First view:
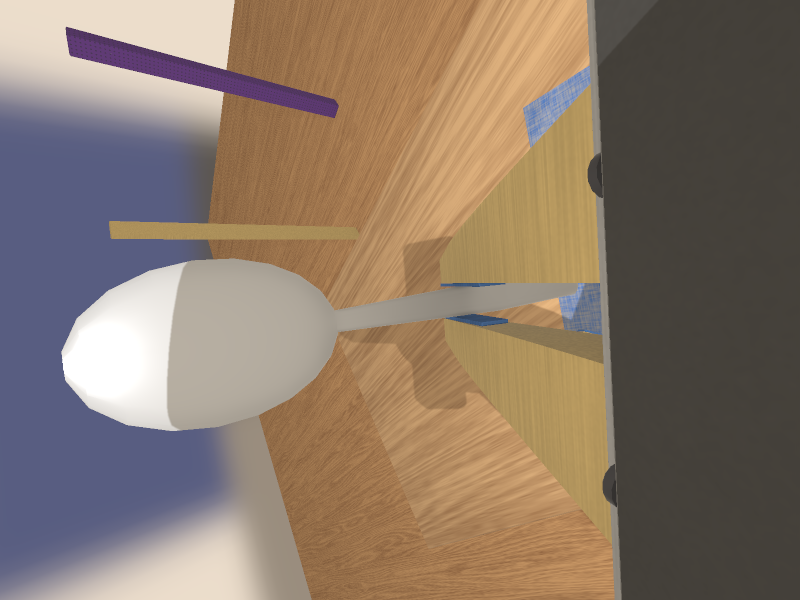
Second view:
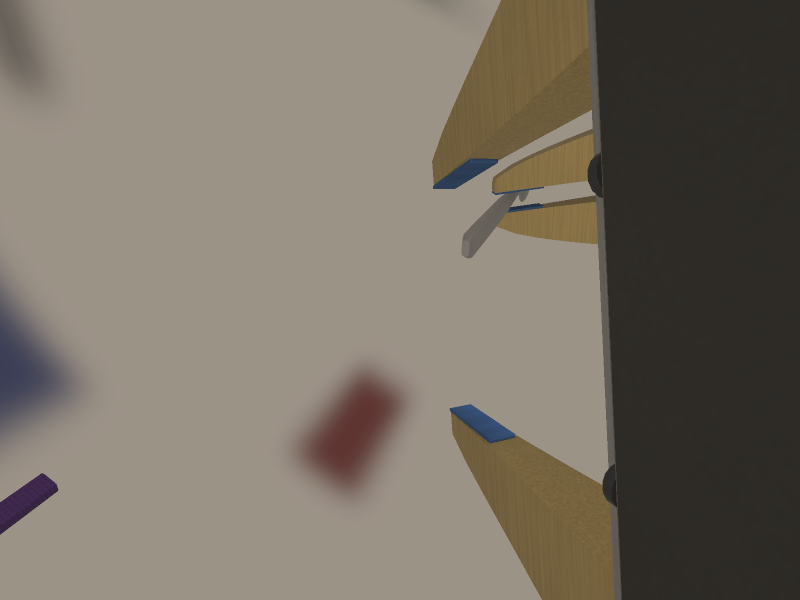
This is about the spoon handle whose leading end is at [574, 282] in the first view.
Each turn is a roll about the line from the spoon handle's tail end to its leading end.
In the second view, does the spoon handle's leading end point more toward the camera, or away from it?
Toward

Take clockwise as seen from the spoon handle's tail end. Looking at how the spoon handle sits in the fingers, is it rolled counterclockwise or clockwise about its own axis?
Counterclockwise

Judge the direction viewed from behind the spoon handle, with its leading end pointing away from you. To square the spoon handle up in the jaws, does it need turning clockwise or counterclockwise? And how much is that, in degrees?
Clockwise, 8.0 degrees

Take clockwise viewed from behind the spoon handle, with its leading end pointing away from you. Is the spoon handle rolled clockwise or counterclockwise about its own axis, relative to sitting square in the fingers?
Counterclockwise

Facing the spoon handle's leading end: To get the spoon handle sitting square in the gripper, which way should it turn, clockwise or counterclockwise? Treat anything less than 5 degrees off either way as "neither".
Counterclockwise
